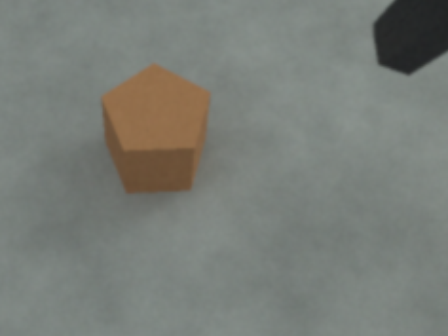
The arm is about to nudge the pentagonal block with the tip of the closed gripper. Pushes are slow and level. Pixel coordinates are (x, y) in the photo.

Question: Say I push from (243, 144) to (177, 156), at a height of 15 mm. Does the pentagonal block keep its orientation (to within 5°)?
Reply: No.
